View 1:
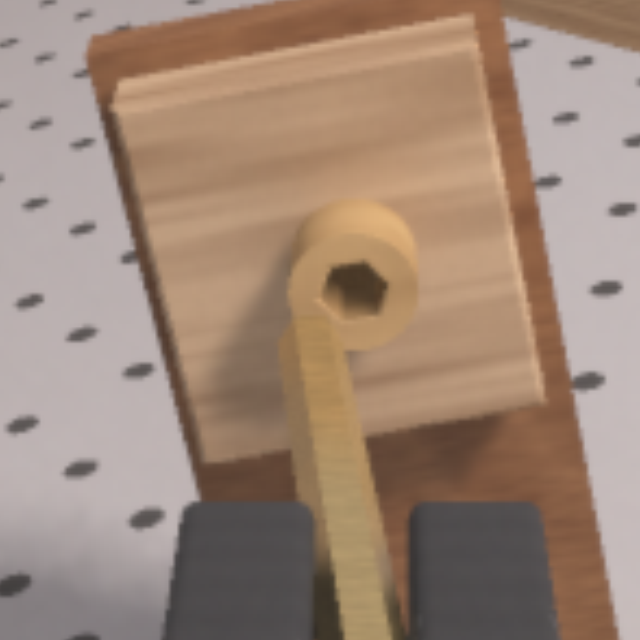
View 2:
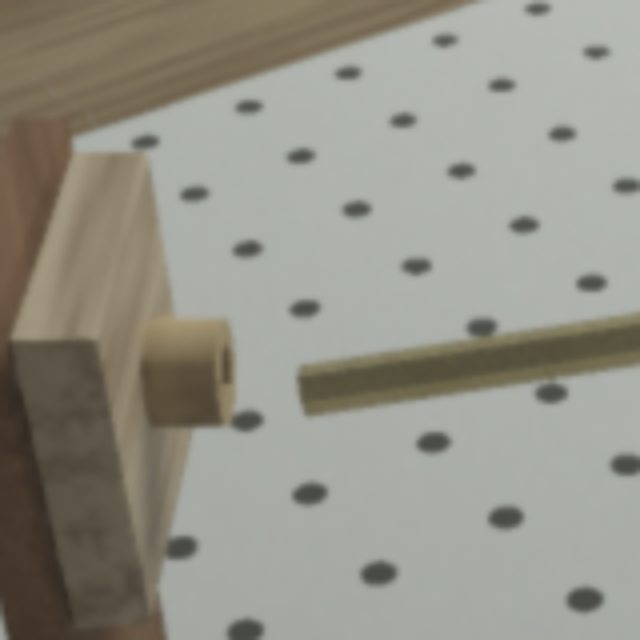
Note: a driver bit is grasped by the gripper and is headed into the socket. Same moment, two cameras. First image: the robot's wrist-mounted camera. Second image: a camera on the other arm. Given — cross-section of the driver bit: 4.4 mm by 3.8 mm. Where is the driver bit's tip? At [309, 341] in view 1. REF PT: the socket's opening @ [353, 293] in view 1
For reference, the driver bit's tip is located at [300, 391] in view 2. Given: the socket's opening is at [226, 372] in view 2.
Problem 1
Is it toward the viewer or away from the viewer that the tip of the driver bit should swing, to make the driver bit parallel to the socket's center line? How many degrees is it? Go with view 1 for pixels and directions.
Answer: toward, 6.5°
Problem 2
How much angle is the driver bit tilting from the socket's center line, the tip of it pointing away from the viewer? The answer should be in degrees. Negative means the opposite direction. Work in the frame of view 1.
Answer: 6.5
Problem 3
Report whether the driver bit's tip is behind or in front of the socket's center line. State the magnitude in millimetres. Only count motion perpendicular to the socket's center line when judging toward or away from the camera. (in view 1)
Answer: behind, 0.6 mm
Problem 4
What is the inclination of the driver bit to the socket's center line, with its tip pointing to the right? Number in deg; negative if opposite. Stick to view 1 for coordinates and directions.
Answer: -4.5
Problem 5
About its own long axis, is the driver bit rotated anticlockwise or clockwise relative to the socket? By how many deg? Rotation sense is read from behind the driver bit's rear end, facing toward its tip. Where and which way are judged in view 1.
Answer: clockwise, 11.2°
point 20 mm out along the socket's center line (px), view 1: [353, 431]
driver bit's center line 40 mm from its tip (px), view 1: [358, 618]
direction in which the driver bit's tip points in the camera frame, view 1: [-0.08, -0.24, 0.97]
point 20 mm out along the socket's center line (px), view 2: [462, 367]
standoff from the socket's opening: 6.6 mm
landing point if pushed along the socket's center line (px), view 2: [221, 393]
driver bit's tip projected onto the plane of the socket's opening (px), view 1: [311, 299]
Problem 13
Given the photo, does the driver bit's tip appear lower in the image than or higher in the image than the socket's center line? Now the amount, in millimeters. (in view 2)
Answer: lower, 1.8 mm
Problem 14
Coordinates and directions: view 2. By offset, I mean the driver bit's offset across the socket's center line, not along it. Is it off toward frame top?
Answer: No
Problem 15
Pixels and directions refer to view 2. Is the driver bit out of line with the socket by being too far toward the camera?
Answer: Yes
